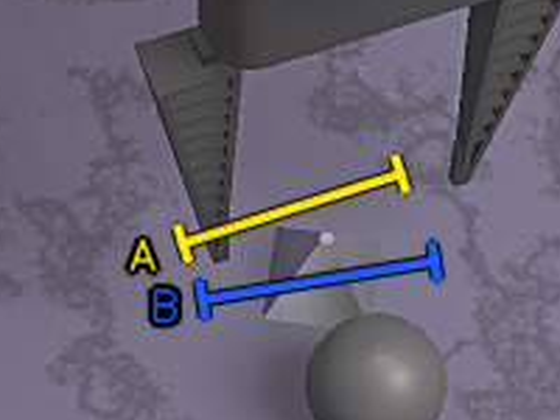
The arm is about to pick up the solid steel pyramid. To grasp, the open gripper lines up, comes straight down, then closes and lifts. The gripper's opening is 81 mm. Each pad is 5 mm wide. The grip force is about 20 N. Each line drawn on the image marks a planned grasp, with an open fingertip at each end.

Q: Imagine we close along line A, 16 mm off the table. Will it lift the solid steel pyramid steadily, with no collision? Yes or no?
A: No
